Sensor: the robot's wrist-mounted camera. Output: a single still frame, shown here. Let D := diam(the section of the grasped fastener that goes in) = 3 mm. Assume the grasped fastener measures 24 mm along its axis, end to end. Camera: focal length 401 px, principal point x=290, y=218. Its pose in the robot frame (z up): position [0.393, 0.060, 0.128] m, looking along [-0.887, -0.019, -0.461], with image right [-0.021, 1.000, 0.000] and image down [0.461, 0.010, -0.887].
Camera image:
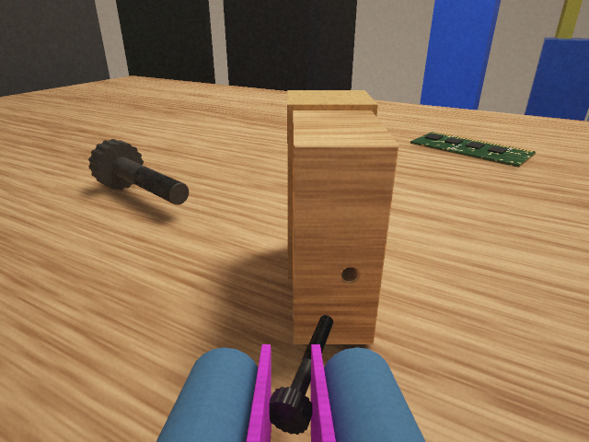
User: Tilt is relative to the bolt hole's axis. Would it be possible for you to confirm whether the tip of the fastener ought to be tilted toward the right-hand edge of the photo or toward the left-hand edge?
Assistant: It ought to be tilted toward the left-hand edge.
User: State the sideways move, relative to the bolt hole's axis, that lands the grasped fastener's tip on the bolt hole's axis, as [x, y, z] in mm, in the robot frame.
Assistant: [-0.1, 6.8, 0.3]
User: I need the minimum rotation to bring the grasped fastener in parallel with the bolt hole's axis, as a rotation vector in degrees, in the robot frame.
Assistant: [0, 0, 20]
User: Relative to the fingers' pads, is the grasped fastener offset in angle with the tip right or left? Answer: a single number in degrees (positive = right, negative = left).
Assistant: 20
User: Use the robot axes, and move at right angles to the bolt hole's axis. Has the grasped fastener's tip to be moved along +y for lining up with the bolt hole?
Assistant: yes
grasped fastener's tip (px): x=326, y=320
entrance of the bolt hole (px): x=350, y=275
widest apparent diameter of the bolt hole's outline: 17 px
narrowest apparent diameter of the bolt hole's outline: 14 px
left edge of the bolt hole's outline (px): x=341, y=276
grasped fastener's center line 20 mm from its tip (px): x=294, y=398
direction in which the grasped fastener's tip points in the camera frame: [0.34, -0.44, 0.83]
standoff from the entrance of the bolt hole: 15 mm
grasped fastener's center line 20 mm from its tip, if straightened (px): x=336, y=404
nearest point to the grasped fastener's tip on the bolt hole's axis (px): x=359, y=319
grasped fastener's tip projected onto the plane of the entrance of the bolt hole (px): x=321, y=276
